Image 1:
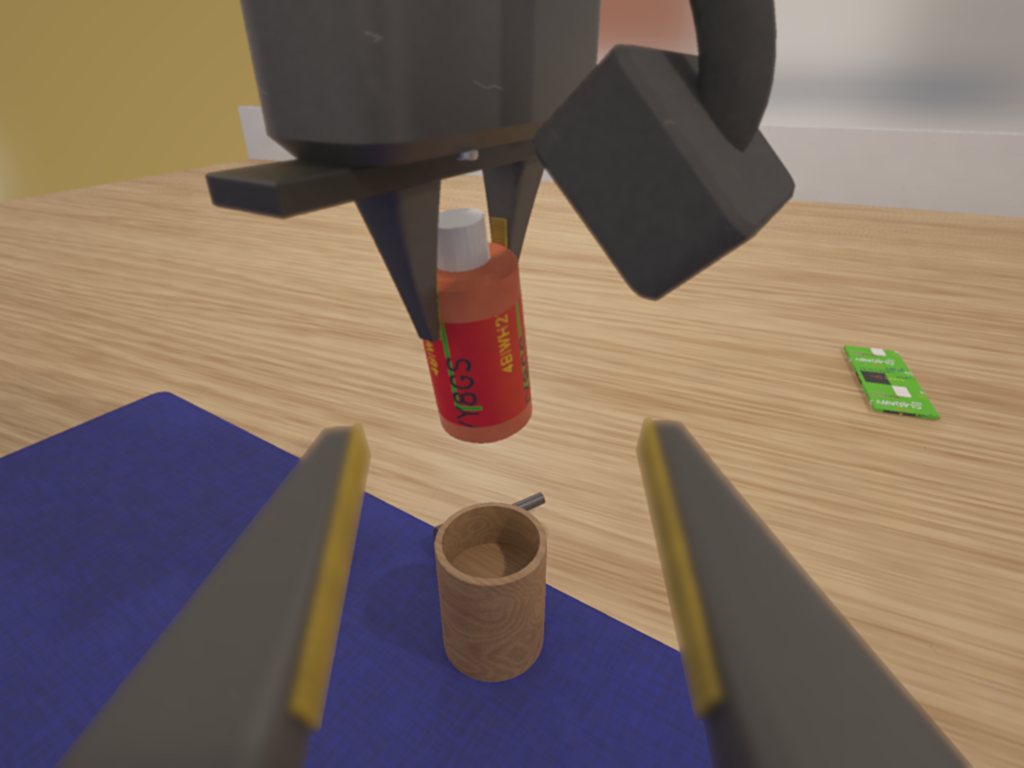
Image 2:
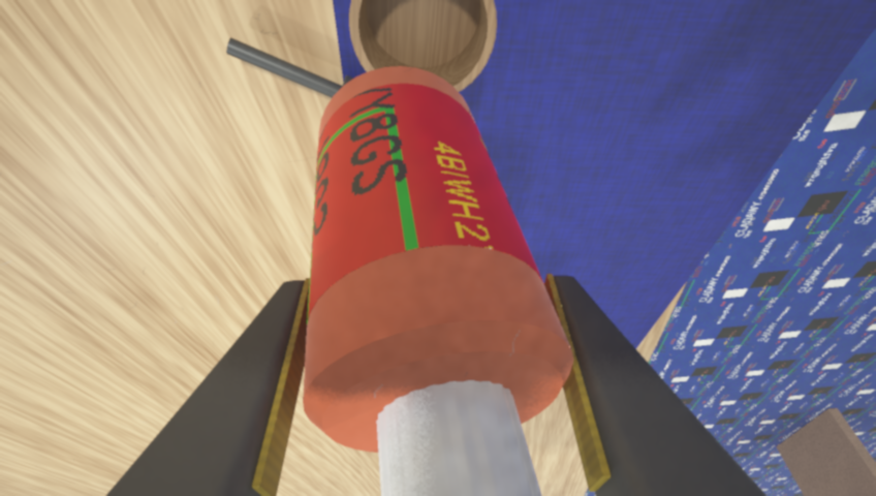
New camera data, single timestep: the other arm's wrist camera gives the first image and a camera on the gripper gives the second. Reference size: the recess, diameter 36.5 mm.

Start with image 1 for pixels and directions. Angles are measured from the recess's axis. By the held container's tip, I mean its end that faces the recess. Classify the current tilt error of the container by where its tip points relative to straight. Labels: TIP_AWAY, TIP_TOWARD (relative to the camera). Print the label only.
TIP_AWAY
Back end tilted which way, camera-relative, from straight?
Toward the camera.
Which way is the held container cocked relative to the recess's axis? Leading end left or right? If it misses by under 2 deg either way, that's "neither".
Right
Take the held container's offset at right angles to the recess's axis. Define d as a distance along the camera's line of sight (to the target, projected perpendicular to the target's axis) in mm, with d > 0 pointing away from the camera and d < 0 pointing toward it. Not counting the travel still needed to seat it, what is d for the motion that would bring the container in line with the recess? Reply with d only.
-7
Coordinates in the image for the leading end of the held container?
x=487, y=416
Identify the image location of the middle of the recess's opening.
x=491, y=539
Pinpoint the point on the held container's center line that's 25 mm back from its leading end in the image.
x=477, y=354
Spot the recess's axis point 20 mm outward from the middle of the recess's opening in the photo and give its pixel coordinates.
x=489, y=498
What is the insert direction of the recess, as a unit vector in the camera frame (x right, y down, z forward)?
[0.00, 0.87, 0.49]
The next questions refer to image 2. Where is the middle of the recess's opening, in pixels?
x=423, y=32
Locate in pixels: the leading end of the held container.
x=397, y=138
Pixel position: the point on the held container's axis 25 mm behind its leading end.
x=412, y=221
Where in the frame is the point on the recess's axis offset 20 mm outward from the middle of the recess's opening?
x=423, y=60
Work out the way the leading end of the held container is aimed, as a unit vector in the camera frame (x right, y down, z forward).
[-0.16, -0.73, 0.66]
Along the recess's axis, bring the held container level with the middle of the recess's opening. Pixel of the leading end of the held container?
x=404, y=47
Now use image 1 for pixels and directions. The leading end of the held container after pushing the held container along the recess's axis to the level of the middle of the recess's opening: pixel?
x=490, y=526
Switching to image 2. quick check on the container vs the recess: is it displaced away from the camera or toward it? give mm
away from the camera, 4 mm
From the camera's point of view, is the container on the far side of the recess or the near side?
The far side
